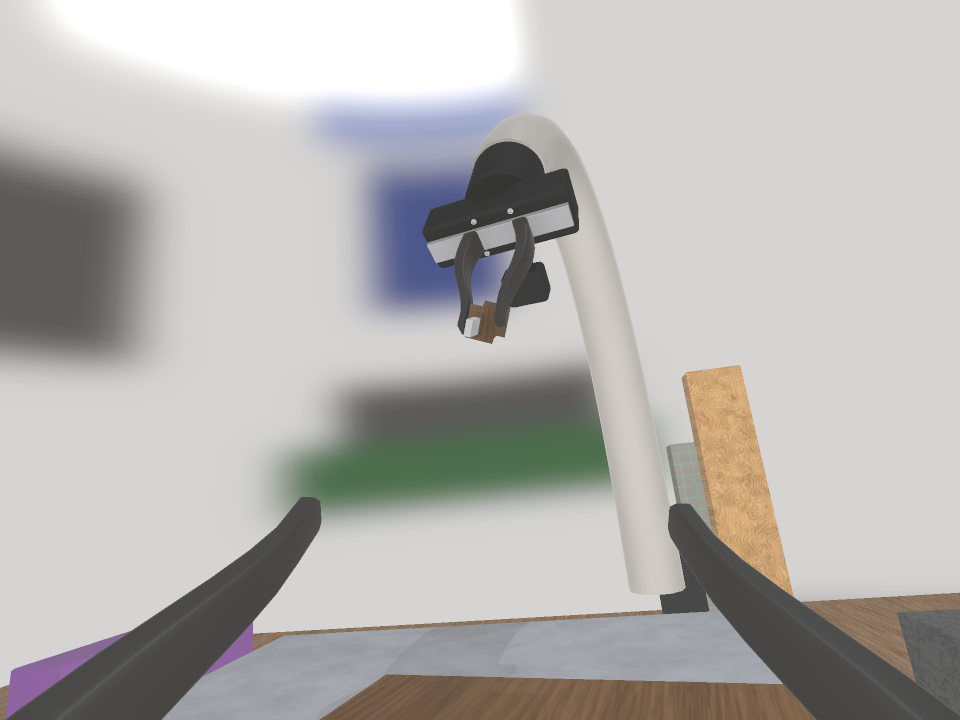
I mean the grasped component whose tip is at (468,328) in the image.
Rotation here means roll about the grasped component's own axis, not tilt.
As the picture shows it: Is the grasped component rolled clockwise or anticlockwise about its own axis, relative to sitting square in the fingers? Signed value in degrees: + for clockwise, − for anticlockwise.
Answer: 25
